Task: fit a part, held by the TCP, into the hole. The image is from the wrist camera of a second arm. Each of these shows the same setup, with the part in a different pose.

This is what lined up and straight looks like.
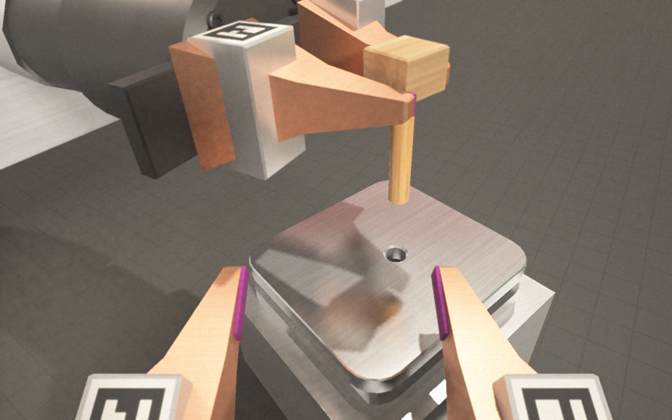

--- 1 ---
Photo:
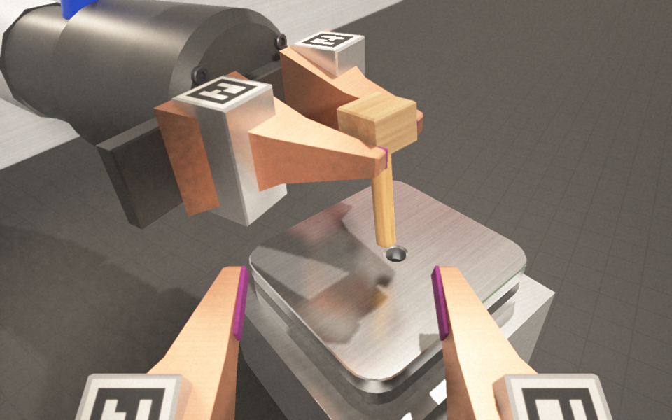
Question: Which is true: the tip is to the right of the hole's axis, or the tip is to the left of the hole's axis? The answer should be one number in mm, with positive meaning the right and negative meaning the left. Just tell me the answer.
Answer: -3.2

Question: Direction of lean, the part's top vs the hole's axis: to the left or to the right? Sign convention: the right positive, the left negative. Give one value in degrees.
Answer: -5

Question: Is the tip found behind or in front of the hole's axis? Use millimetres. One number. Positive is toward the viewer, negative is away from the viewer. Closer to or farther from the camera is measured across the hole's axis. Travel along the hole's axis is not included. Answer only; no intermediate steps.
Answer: +4.6

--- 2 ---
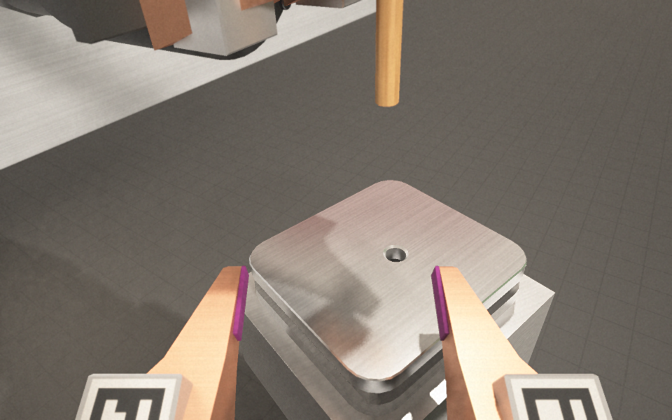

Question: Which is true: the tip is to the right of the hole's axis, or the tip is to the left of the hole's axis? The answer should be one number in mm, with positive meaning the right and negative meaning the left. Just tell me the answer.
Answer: -4.2

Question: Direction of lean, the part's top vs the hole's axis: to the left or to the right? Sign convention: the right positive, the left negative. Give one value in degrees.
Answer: 0

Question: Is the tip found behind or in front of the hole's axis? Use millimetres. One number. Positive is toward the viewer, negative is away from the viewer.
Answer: -1.3

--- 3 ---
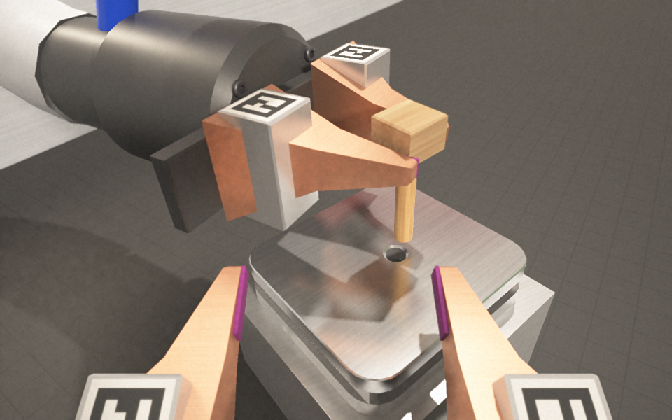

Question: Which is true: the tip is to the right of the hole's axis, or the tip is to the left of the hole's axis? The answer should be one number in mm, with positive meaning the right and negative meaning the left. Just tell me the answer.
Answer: +2.1

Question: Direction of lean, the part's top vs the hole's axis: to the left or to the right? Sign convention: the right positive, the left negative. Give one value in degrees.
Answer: 0

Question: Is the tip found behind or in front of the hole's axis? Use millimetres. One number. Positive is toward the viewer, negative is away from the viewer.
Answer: -4.2
